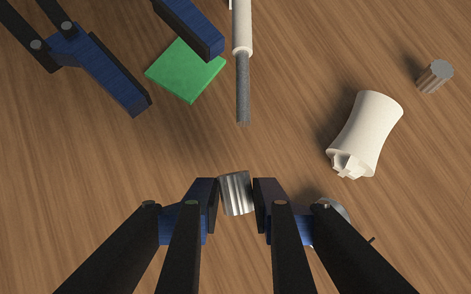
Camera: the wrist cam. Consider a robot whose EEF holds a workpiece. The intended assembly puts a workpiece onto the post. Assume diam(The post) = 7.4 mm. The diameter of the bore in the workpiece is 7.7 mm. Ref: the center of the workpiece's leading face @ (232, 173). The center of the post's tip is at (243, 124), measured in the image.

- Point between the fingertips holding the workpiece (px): (235, 188)
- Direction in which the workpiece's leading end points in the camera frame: [-0.19, -0.98, -0.01]
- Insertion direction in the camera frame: [-0.01, -0.93, 0.36]
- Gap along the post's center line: 24.0 mm
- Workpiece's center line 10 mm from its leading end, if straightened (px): (232, 193)
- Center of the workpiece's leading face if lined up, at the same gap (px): (244, 170)
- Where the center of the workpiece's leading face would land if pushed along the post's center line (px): (232, 128)
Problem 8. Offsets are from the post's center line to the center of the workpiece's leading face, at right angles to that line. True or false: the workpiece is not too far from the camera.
False
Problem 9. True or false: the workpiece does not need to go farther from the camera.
True
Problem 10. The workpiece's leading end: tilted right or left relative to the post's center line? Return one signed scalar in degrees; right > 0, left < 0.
-10
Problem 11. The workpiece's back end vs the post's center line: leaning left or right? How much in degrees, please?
10° right
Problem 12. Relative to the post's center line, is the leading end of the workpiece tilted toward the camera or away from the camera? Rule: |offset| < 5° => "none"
Toward
